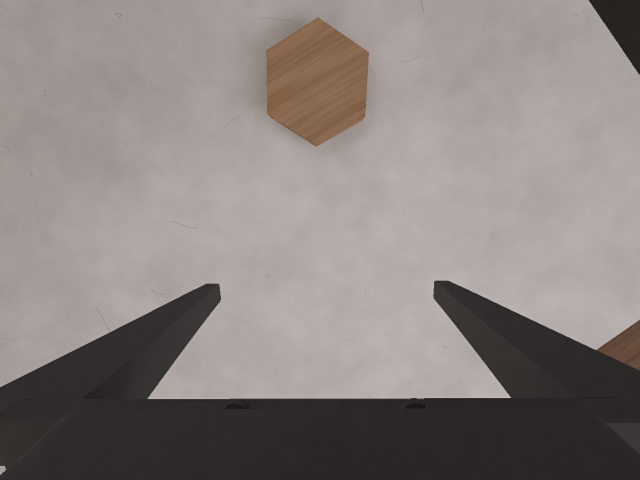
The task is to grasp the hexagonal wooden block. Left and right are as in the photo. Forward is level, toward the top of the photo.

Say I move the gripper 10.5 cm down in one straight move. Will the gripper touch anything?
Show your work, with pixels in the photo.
Path of the gripper's tip: [325, 290] to [326, 241]
Height above the table: 9.4 cm to -1.1 cm
After 9.5 cm, a finger hits the table at [396, 238].
Answer: Yes.
